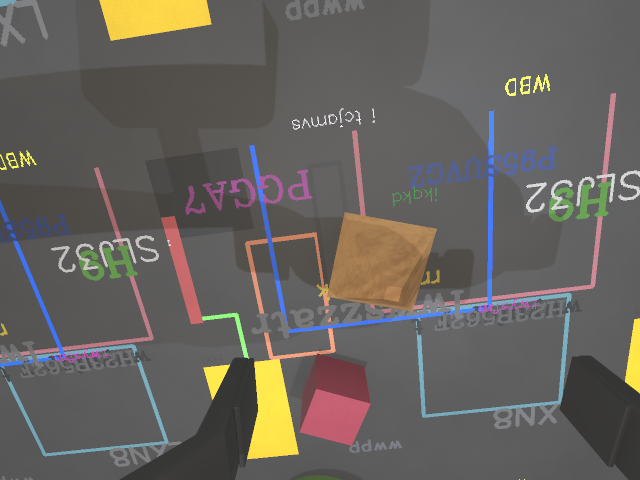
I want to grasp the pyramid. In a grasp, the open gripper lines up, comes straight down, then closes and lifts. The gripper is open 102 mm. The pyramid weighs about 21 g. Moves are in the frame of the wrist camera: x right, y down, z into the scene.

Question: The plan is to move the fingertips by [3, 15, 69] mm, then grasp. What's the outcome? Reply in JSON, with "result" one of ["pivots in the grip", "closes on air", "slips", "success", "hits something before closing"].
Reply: {"result": "closes on air"}
